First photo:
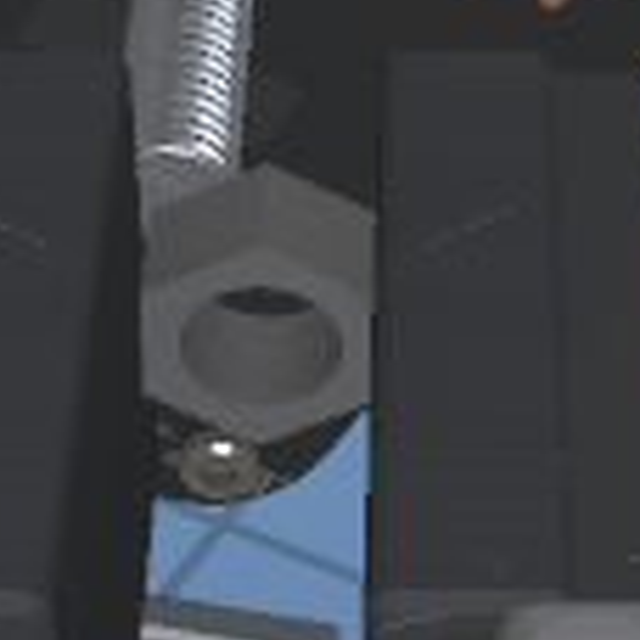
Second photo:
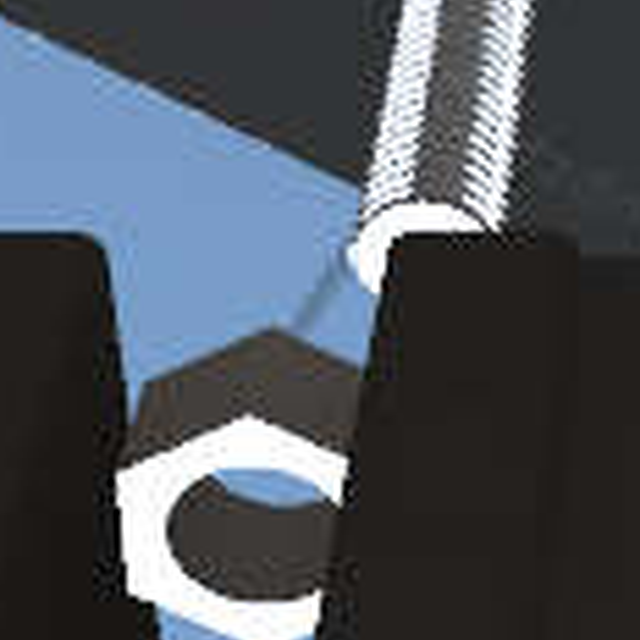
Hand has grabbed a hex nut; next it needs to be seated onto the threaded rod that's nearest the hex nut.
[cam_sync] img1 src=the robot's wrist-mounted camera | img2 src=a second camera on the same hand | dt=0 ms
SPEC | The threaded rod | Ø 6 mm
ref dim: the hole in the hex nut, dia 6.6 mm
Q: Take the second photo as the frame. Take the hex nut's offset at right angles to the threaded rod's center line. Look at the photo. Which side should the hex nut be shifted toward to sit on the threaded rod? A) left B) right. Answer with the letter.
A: B

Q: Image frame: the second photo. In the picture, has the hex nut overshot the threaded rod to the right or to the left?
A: It has overshot to the left.

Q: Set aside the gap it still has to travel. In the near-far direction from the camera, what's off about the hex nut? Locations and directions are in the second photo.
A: It's too far from the camera.

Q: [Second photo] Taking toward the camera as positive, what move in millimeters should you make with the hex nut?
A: 3.8 mm

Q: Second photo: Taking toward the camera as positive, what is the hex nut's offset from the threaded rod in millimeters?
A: -3.8 mm
